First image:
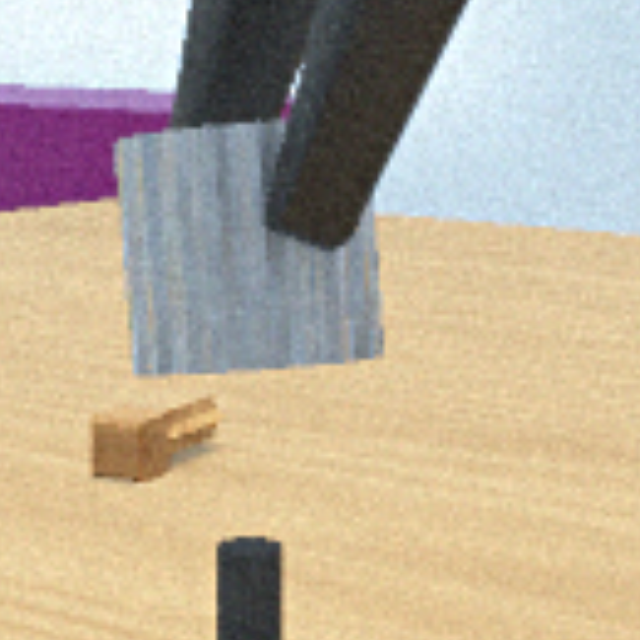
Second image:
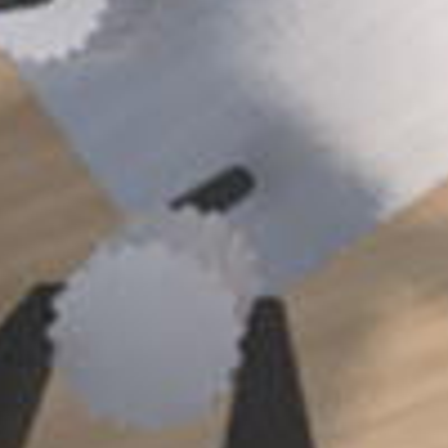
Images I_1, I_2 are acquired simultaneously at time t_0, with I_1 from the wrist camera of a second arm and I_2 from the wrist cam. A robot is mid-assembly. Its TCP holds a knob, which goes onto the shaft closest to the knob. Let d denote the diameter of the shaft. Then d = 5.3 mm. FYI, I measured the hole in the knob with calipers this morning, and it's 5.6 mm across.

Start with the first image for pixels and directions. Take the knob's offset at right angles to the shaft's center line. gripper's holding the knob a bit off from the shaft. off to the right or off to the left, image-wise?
to the right

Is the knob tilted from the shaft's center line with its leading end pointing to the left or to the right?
right

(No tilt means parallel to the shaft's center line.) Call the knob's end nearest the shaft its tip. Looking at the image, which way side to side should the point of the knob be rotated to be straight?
Left

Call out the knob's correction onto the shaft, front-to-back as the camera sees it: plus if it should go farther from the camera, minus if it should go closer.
-7 mm

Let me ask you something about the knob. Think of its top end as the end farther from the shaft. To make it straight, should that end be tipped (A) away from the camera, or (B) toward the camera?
B
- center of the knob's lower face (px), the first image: (258, 365)
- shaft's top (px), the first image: (249, 545)
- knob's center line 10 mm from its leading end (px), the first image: (249, 240)
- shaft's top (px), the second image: (166, 229)
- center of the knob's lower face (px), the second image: (178, 289)
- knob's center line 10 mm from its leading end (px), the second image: (161, 314)
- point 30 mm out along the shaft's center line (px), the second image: (68, 293)
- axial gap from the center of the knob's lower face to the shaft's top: 13 mm
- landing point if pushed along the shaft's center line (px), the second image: (213, 262)
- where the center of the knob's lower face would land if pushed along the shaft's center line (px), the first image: (258, 522)

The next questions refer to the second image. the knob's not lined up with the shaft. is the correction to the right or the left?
to the left
